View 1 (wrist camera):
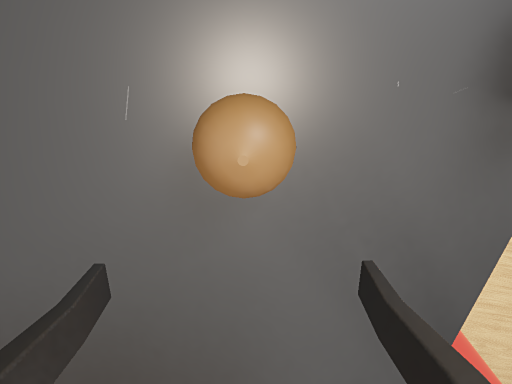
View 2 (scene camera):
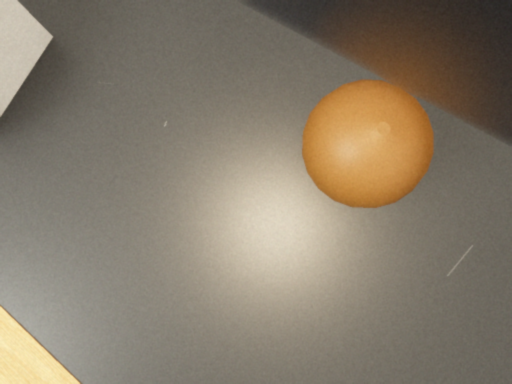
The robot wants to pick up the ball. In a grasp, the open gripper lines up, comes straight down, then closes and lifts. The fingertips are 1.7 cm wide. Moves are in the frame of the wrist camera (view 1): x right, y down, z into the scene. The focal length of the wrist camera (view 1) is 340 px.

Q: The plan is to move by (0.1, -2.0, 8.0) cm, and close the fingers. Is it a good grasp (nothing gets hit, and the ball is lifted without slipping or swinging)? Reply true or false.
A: false
